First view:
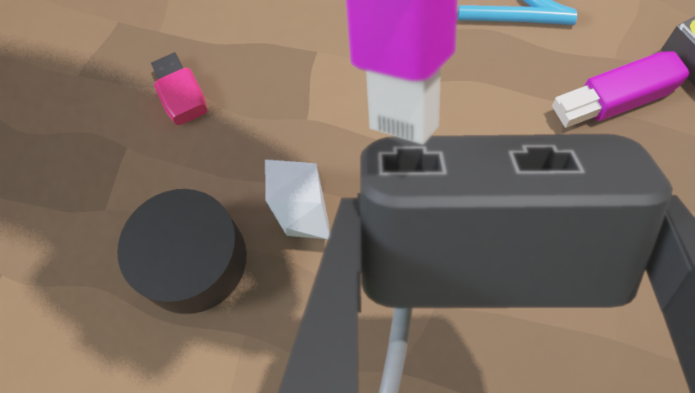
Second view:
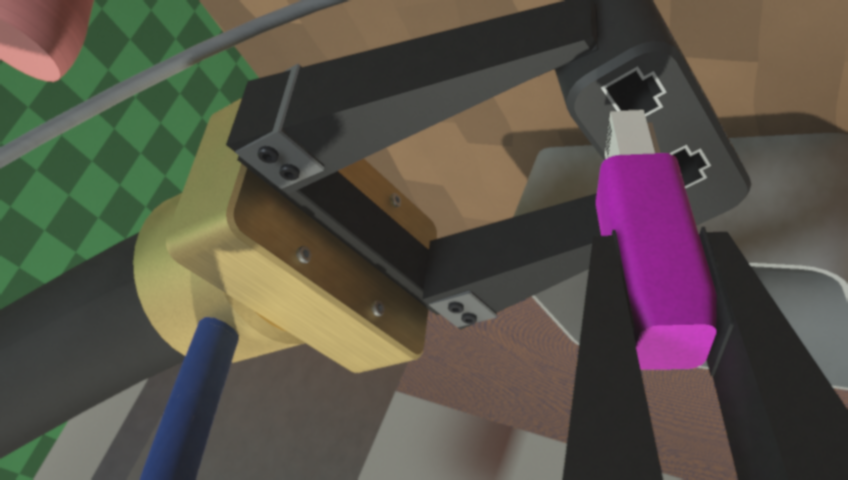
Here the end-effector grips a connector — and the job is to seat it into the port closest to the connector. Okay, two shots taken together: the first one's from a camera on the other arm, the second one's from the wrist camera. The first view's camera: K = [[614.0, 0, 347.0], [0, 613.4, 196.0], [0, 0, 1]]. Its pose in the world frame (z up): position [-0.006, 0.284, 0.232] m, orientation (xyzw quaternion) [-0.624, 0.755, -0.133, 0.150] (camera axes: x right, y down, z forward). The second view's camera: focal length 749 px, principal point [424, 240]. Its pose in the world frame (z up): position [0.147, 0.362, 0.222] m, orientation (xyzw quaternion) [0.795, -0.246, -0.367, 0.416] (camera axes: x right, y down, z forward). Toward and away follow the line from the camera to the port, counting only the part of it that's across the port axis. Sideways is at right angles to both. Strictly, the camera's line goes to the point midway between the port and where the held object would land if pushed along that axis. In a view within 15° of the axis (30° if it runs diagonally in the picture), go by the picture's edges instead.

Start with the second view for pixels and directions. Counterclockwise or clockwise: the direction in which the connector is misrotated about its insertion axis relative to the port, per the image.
clockwise

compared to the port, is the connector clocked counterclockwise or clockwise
clockwise

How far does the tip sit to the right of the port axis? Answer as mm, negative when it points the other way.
-4

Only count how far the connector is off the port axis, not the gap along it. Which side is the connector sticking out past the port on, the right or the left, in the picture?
left

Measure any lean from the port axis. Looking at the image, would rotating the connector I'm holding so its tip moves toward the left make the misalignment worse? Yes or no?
No

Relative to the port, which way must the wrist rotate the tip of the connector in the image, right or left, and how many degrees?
Left, 5 degrees
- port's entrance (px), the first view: [411, 163]
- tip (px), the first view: [404, 128]
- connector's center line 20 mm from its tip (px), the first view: [402, 32]
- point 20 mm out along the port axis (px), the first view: [415, 74]
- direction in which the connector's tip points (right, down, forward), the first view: [0.07, 0.76, 0.65]
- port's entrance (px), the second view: [632, 97]
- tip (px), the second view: [623, 131]
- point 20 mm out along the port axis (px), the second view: [657, 158]
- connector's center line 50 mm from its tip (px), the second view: [668, 328]
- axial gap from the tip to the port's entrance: 11 mm
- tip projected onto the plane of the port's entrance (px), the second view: [611, 100]
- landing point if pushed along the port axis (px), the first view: [402, 173]
